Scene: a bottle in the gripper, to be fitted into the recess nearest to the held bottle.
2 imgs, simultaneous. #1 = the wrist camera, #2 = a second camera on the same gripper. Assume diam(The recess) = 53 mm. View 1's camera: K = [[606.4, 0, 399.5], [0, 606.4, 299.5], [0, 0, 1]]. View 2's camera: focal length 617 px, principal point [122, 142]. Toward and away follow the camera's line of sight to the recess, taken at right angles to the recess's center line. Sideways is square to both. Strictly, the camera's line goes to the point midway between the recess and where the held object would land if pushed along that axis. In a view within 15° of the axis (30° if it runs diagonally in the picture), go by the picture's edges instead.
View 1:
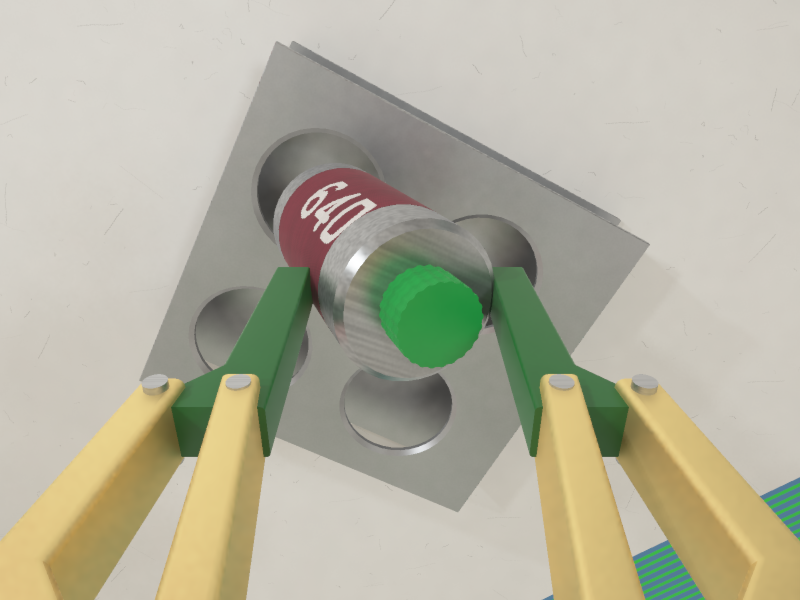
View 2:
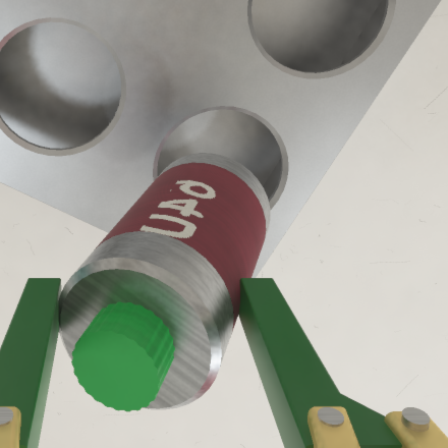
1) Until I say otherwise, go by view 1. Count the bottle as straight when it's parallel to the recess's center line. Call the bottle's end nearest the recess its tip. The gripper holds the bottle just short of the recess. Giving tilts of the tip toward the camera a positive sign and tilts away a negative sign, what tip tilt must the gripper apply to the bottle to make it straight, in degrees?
+10°

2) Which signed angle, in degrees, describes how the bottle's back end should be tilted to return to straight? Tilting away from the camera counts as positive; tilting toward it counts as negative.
+10°

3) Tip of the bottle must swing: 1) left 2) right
2

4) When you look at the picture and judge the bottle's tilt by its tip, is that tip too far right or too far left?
The tip is too far left.

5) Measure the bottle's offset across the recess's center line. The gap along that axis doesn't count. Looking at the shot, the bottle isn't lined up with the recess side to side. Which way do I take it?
Left

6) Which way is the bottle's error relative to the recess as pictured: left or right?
Right
